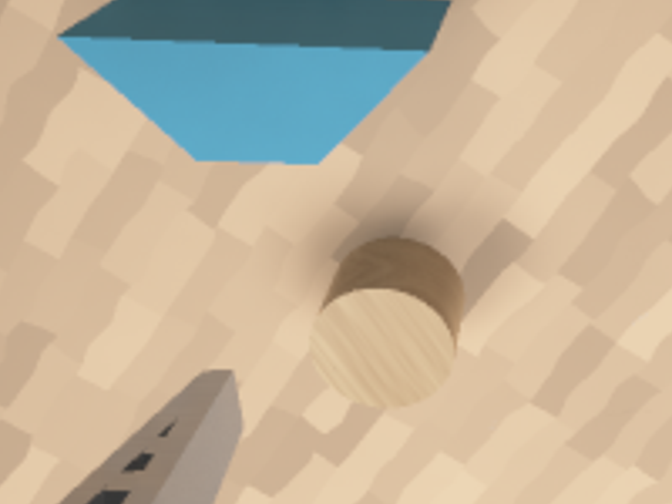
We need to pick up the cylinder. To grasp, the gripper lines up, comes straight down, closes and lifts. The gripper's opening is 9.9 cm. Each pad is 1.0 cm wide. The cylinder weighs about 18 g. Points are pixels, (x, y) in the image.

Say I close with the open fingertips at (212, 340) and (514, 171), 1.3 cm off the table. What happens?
A finger catches its edge, and pushes it aside.
